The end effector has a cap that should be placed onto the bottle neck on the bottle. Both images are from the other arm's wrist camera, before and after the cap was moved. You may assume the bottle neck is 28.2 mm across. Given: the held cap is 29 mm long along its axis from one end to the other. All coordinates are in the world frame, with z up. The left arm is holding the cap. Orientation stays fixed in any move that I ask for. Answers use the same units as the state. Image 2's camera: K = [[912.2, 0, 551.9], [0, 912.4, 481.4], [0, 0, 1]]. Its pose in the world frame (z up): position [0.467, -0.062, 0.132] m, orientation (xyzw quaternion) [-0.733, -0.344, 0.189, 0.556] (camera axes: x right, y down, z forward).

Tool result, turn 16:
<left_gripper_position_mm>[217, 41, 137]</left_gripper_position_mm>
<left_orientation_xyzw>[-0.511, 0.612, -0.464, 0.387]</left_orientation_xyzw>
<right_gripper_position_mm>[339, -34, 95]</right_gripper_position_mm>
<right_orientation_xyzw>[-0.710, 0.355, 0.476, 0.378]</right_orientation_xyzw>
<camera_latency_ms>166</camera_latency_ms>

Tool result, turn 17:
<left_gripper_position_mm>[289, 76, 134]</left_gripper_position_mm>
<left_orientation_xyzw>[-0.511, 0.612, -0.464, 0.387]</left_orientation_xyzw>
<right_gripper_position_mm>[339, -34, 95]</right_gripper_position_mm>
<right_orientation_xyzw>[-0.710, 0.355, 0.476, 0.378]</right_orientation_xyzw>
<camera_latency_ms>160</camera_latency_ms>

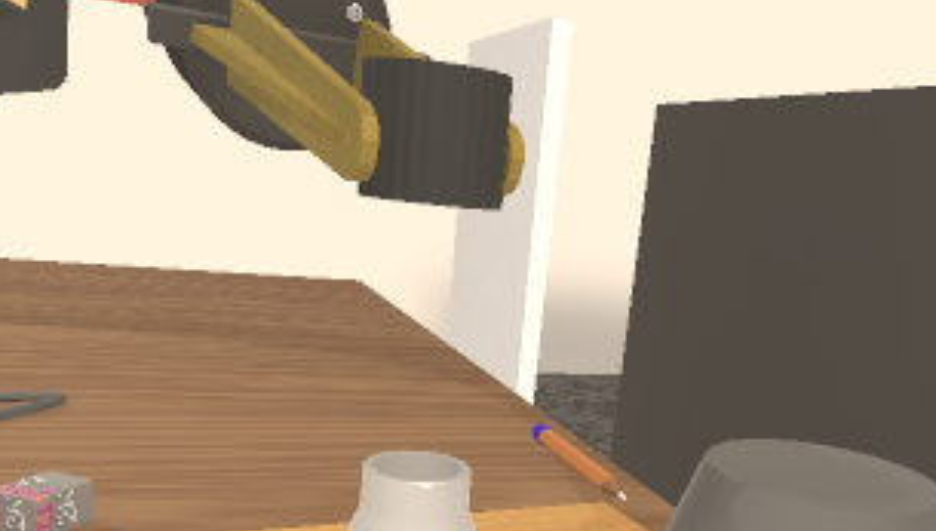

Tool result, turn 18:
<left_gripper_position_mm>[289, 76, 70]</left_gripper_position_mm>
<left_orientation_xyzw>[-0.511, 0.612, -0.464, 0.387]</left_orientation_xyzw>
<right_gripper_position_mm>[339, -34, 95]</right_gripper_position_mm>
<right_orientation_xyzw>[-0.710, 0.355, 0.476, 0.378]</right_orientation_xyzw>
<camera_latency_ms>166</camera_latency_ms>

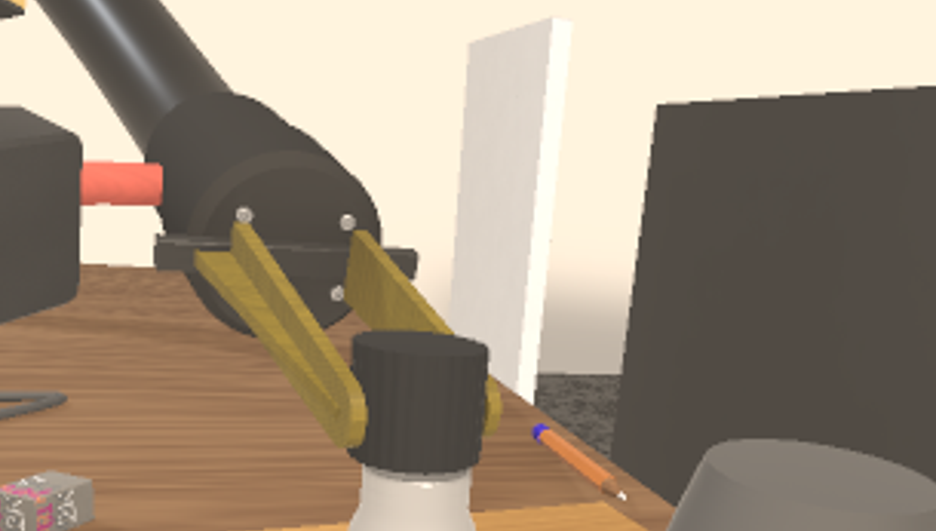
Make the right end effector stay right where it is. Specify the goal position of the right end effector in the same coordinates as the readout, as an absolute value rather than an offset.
[339, -34, 95]

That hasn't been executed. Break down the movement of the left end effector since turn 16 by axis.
[72, 35, -67]
